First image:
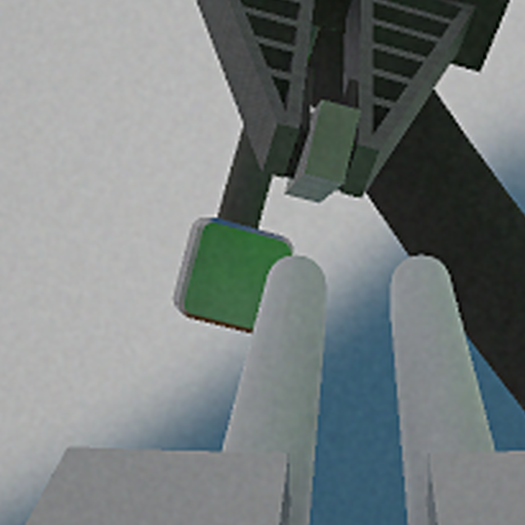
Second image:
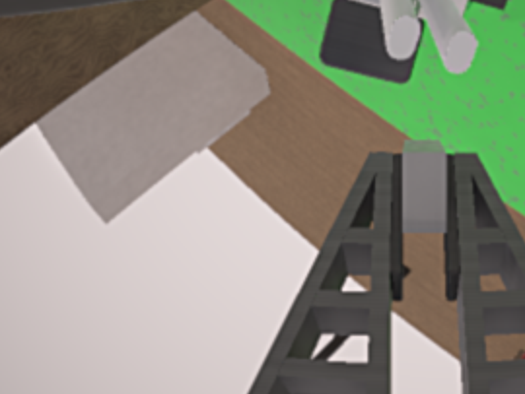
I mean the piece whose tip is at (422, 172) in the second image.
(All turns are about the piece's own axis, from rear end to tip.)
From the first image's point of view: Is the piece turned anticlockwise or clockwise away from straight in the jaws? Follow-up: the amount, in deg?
0.0°
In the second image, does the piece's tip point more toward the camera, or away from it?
Away
